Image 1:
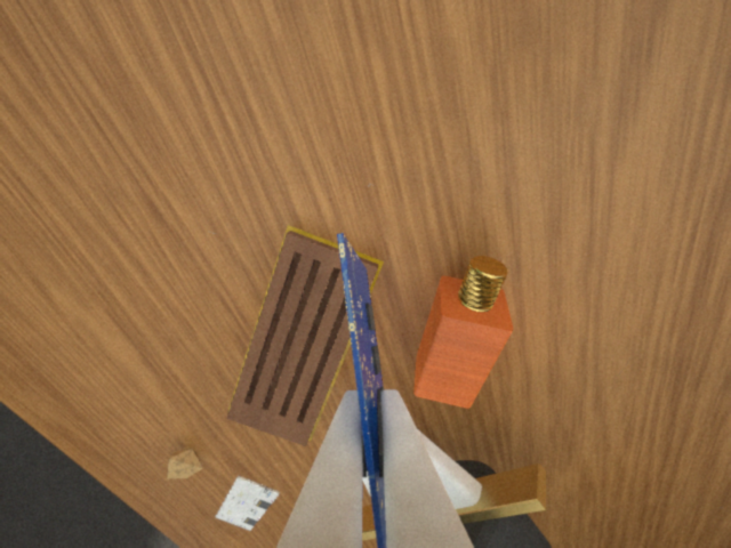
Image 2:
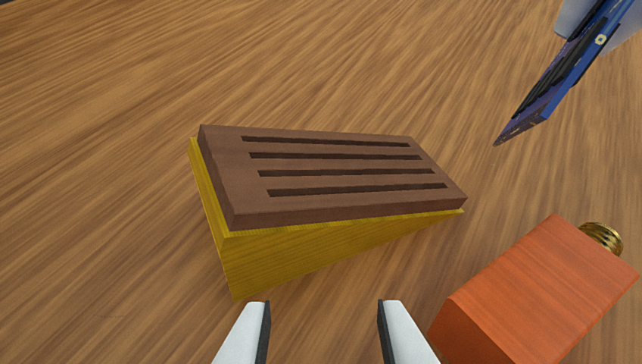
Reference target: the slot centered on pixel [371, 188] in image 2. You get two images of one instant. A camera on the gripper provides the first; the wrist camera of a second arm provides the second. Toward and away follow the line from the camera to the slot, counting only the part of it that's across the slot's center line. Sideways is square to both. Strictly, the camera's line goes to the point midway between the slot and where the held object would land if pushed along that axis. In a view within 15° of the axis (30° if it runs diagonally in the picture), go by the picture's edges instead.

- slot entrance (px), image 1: (326, 353)
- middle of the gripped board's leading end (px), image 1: (380, 378)
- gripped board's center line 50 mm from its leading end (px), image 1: (363, 402)
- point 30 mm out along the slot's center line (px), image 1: (315, 387)
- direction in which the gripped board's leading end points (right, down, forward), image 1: [0.12, 0.17, 0.98]
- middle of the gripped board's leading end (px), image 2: (510, 137)
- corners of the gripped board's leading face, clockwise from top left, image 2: (492, 145), (537, 117), (544, 121), (496, 147)
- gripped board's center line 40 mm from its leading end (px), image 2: (594, 19)
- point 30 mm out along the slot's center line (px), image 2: (410, 122)
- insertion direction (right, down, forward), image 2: [-0.35, 0.75, 0.57]
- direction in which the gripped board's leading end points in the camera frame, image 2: [-0.52, 0.83, 0.18]
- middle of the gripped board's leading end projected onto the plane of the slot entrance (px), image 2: (440, 225)
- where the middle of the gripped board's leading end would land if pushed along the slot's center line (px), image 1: (380, 333)
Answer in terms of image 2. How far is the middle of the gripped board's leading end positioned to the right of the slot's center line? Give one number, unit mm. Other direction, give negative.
28.4
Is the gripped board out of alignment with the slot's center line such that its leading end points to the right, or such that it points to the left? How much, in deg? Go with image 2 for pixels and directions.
0°
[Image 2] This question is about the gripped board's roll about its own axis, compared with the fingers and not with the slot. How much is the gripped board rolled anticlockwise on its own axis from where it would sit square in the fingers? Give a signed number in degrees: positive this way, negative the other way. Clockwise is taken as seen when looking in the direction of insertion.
7
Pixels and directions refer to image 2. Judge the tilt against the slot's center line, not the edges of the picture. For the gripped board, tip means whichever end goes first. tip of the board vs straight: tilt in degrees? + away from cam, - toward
-25°
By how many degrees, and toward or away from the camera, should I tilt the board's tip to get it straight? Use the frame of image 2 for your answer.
25 degrees, away from the camera.
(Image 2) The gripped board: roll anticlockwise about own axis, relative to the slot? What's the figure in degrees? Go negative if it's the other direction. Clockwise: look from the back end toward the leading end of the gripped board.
31
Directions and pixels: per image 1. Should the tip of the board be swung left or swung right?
It should be swung left.
